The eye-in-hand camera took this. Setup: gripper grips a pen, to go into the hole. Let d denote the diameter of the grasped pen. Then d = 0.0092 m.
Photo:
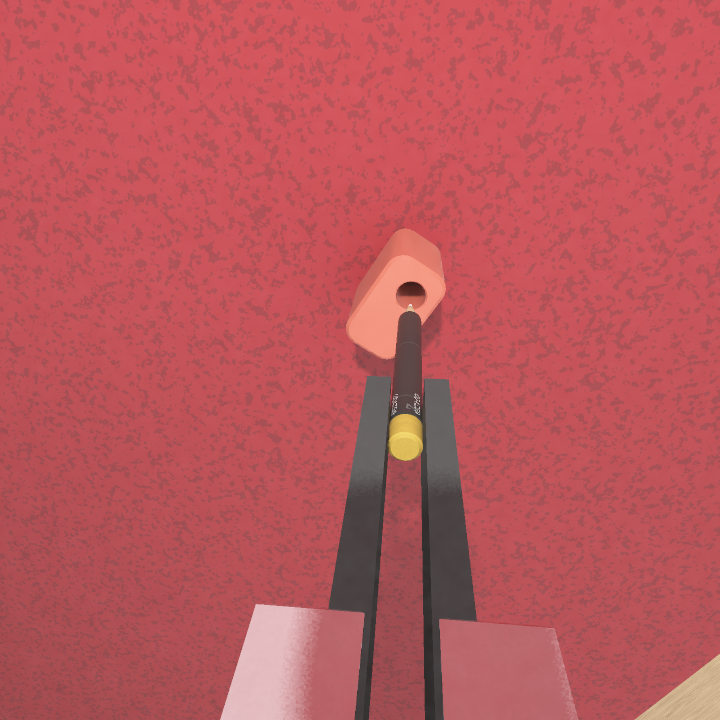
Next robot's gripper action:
It's lined up and straight, so slide it straight in.
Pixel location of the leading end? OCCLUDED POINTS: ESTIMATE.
(410, 305)
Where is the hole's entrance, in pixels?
(410, 296)
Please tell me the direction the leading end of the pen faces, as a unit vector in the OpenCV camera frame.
[0.10, -0.45, 0.89]
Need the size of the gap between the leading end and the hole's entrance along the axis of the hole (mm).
7.2 mm
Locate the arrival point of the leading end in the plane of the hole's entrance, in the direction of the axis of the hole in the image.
(410, 299)
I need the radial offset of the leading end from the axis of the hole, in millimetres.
1.3 mm
